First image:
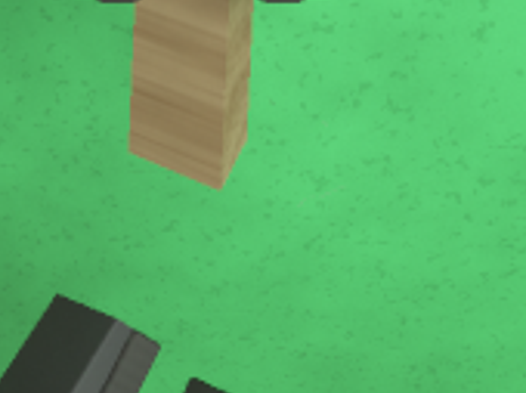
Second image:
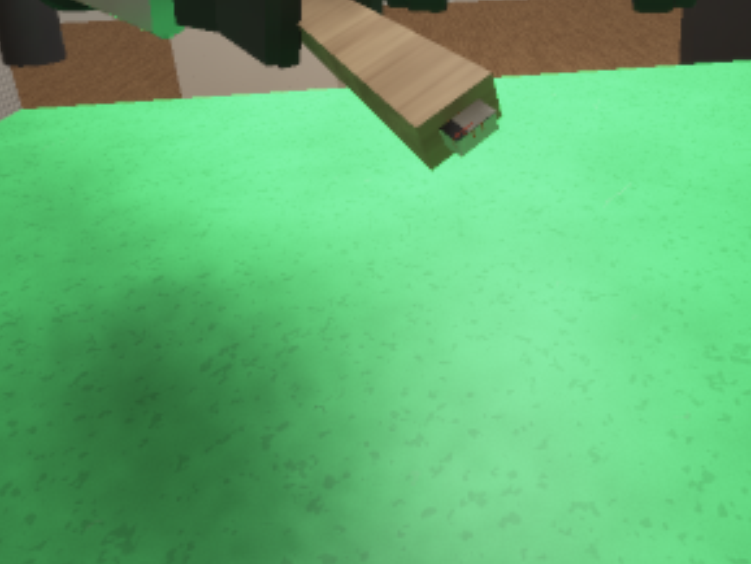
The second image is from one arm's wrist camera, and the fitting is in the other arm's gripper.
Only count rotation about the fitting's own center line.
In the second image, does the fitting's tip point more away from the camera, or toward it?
Toward

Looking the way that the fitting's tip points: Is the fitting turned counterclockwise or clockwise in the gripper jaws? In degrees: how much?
24° clockwise

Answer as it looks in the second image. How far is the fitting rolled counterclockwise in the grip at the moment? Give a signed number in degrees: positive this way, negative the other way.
24
